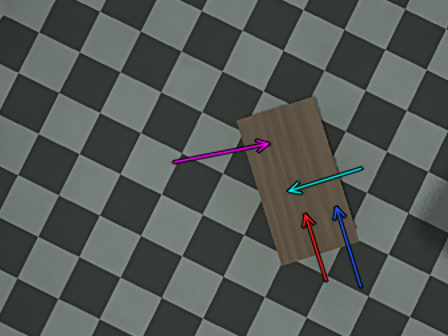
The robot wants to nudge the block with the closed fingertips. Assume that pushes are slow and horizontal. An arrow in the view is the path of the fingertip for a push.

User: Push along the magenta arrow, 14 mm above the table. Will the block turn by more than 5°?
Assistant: Yes

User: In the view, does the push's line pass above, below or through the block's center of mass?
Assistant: Above it

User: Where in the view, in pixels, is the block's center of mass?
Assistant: (296, 180)
